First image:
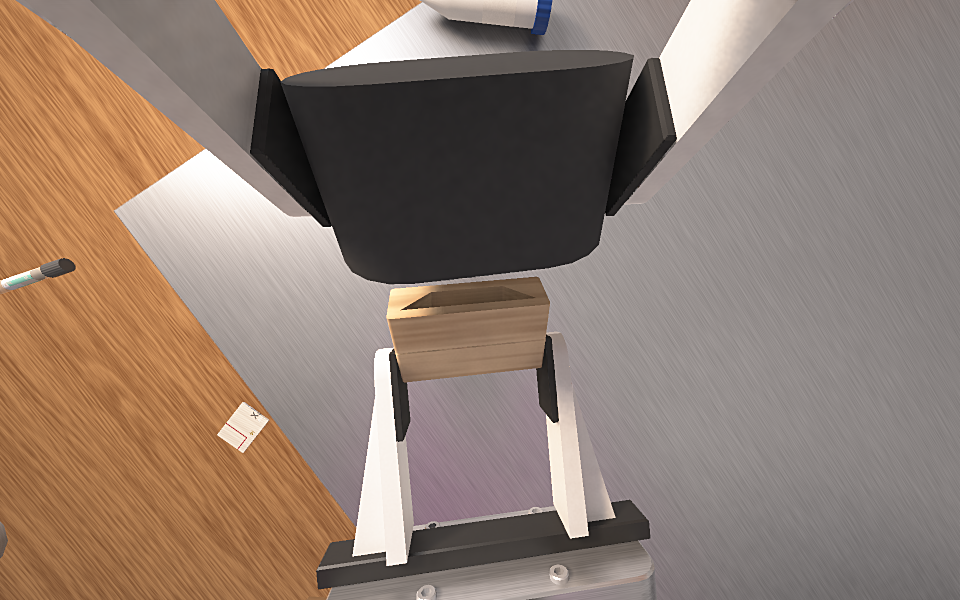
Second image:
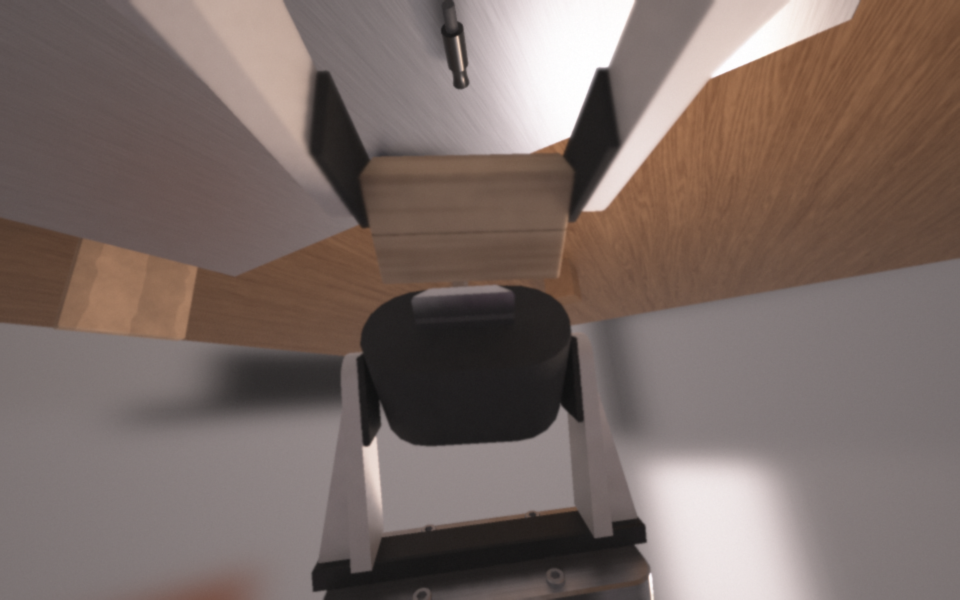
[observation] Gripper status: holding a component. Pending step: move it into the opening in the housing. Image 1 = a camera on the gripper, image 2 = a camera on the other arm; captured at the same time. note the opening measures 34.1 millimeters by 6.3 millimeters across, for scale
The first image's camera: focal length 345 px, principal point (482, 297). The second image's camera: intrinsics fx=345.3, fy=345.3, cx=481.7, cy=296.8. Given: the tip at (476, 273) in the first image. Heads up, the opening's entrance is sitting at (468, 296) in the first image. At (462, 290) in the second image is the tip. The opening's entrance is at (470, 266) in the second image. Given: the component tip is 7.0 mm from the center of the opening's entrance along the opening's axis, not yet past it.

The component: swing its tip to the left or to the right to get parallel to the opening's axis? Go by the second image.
right

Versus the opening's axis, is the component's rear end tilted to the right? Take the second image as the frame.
yes

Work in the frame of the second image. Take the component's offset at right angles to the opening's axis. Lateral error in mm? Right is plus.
-2 mm

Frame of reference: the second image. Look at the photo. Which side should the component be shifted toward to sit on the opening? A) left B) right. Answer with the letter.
B

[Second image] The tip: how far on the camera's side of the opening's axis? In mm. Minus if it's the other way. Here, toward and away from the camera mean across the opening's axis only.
0
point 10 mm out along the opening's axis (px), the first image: (466, 263)
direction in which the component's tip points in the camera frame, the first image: [0.05, 0.78, 0.63]
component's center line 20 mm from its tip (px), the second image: (468, 347)
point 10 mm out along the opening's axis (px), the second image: (472, 299)
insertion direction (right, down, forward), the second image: [-0.01, -0.79, -0.62]
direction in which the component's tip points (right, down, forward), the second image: [-0.04, -0.80, -0.60]
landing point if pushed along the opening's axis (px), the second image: (461, 267)
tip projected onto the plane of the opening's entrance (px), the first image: (476, 296)

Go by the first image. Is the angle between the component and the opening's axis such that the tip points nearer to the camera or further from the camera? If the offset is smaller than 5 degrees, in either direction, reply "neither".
neither
